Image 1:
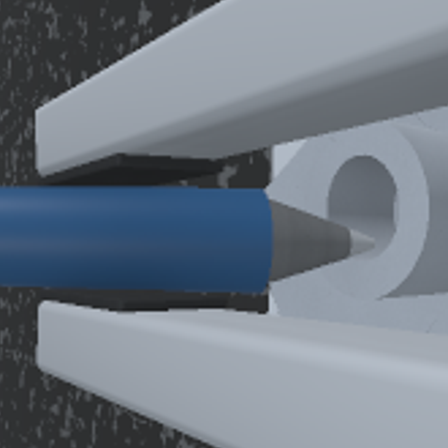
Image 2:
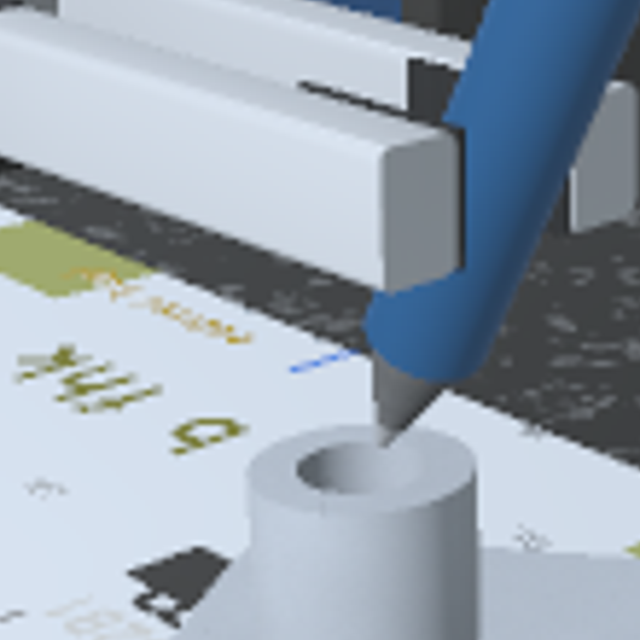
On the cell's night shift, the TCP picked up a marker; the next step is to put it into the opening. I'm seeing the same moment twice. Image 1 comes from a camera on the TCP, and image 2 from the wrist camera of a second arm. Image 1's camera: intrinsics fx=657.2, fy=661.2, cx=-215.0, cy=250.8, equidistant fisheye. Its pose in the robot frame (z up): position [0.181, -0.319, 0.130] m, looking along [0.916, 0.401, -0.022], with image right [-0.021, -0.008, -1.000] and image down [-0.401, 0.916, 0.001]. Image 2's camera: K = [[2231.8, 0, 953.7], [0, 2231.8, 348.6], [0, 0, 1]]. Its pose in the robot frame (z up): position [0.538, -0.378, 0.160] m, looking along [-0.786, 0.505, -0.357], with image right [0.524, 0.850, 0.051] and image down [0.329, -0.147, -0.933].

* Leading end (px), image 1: (373, 243)
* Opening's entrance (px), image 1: (361, 208)
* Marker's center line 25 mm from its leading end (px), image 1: (244, 240)
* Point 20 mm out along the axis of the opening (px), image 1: (288, 203)
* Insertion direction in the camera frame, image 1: [1.00, 0.00, 0.02]
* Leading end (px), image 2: (381, 444)
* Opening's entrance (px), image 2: (362, 466)
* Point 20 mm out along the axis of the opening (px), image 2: (356, 332)
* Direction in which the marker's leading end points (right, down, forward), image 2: [-0.43, 0.69, 0.58]
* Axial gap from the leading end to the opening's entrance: 0.6 mm
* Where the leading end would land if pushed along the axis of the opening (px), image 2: (381, 447)
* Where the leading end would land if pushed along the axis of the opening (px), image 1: (374, 243)
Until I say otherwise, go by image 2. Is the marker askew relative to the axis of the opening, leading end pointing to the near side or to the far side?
Far side
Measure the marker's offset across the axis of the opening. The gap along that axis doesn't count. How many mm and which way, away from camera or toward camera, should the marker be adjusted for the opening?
6.3 mm toward the camera.
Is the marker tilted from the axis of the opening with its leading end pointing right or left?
Left
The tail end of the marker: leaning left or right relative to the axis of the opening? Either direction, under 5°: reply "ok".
Right
